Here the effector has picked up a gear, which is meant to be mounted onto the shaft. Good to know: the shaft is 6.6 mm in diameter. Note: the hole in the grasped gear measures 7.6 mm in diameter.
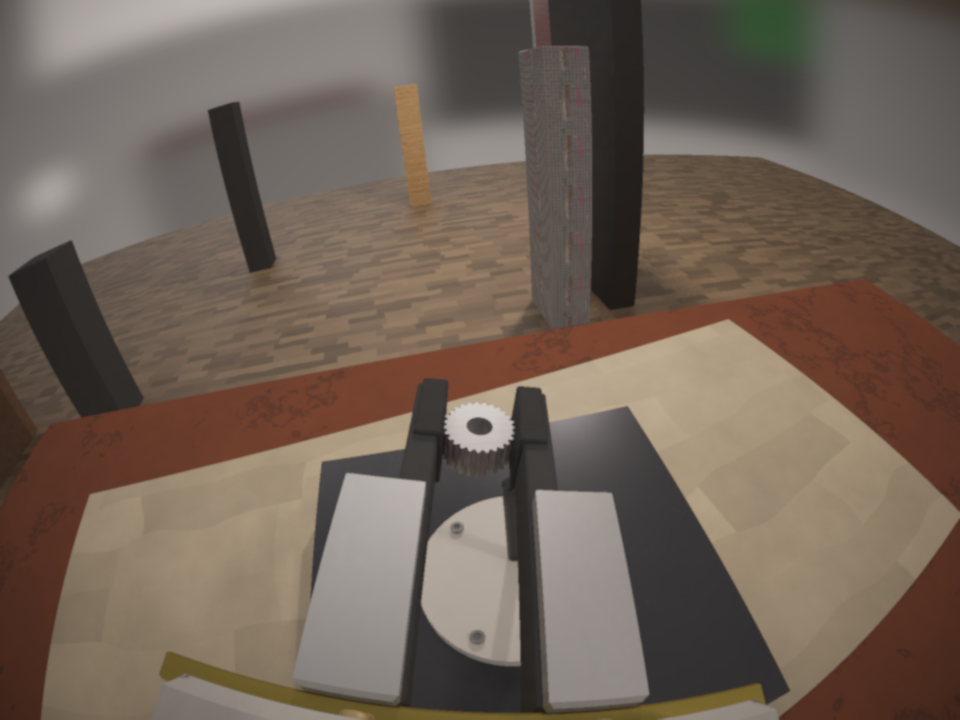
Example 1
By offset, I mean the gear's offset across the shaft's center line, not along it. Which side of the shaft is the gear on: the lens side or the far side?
the lens side
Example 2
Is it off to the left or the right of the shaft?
left
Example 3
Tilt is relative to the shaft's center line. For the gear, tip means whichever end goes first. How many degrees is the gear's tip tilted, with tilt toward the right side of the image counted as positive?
-10°
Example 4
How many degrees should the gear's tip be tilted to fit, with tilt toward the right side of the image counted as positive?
10°
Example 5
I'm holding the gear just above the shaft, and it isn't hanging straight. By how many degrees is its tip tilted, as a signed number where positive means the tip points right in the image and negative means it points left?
-10°
